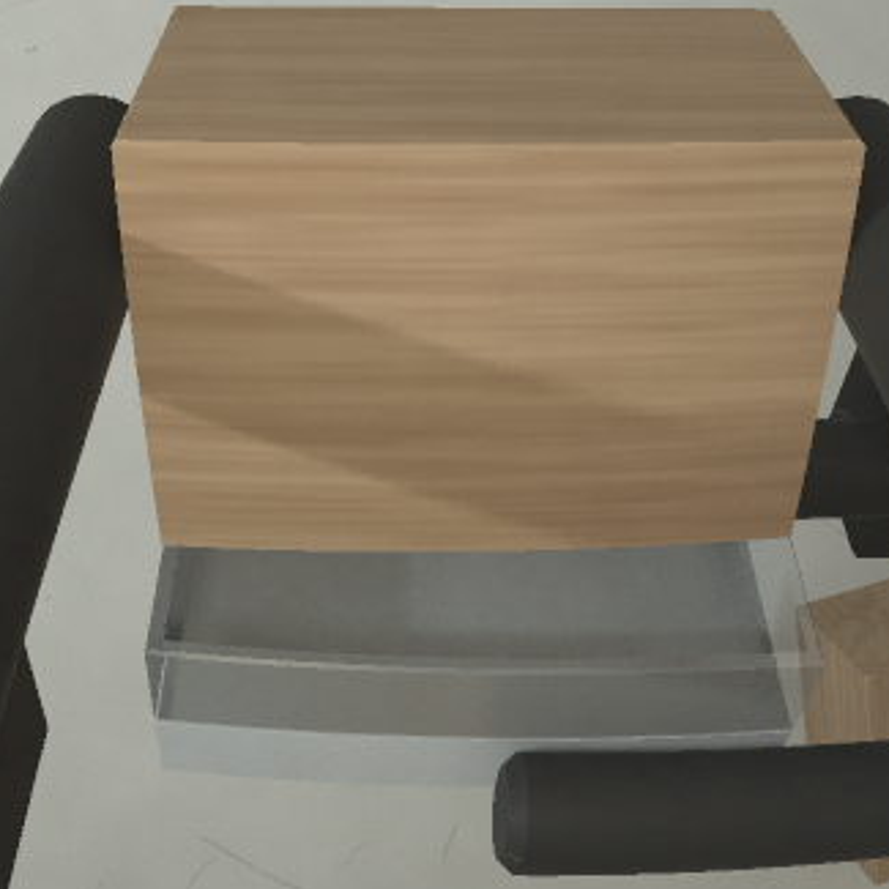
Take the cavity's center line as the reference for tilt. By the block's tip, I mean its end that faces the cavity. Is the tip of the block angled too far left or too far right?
Too far right
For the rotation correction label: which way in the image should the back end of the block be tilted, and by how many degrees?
Right, 4°
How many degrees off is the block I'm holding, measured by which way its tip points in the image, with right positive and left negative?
4°
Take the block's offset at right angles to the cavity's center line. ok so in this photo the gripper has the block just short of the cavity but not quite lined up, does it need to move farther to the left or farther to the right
farther to the right
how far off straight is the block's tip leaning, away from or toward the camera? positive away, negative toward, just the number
-6°
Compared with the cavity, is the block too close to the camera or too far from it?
Too close
